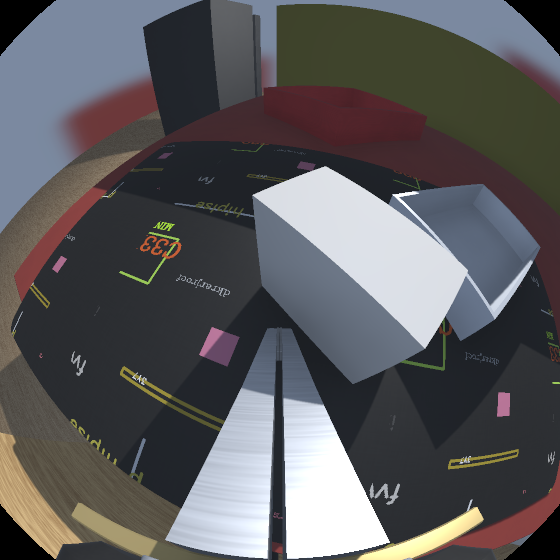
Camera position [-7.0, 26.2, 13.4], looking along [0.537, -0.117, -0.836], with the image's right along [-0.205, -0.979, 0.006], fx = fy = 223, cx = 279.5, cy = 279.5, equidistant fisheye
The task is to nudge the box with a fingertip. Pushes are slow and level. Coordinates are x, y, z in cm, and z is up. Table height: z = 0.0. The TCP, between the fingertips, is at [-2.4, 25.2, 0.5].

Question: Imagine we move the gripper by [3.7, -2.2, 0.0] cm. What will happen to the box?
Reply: It slides, and turns clockwise by about 30° (seen from above).

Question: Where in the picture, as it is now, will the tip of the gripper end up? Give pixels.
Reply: [299, 277]

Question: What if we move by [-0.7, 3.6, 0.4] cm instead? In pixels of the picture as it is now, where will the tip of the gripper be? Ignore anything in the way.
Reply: [220, 349]
